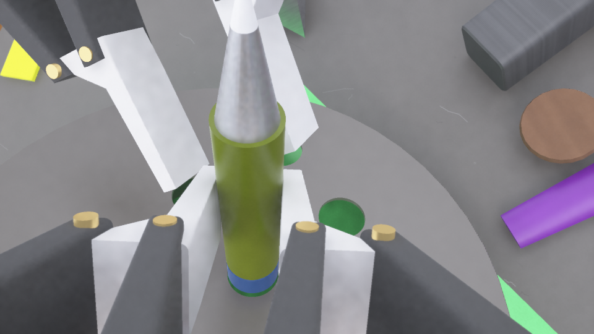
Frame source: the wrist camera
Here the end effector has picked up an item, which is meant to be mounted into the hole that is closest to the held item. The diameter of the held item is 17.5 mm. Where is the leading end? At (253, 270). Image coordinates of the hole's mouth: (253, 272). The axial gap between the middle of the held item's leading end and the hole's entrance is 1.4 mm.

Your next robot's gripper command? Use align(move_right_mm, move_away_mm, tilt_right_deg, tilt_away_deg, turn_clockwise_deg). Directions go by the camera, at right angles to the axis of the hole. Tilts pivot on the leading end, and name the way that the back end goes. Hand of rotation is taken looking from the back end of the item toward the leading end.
align(0.0, -0.1, 0, 0, 0)
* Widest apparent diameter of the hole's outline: 51 px
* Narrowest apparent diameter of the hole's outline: 47 px
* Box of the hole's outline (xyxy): [227, 250, 278, 297]
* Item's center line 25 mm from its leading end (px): (251, 234)
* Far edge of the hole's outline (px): (252, 250)
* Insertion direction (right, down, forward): [-0.06, 0.60, 0.79]
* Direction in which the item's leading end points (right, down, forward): [-0.06, 0.61, 0.79]
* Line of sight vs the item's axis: 26°
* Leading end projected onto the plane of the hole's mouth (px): (253, 272)
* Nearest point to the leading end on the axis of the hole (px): (253, 271)
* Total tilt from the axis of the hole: 0°
